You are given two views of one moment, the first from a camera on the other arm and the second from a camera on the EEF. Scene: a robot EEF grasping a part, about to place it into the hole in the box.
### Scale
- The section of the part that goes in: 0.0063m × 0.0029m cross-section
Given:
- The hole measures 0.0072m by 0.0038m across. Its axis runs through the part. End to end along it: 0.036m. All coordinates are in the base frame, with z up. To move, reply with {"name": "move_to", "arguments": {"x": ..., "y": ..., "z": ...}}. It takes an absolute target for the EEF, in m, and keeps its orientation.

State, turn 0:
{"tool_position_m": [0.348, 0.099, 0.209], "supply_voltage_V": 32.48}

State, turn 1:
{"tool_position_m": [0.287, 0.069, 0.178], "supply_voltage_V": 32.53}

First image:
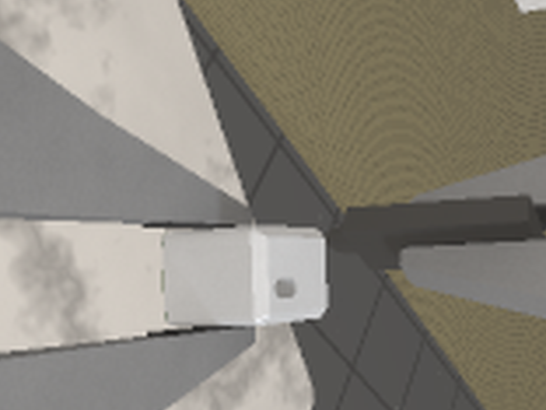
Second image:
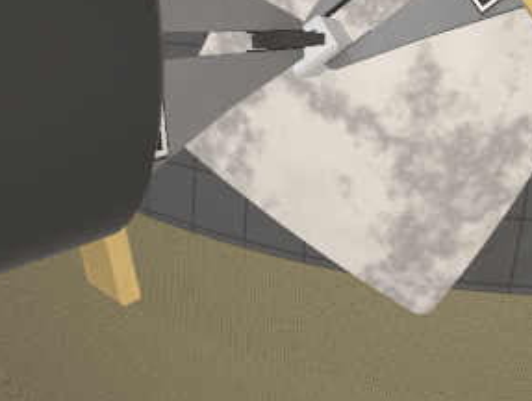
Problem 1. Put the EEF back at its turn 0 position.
{"name": "move_to", "arguments": {"x": 0.348, "y": 0.099, "z": 0.209}}

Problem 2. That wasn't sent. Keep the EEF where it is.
{"name": "move_to", "arguments": {"x": 0.287, "y": 0.069, "z": 0.178}}
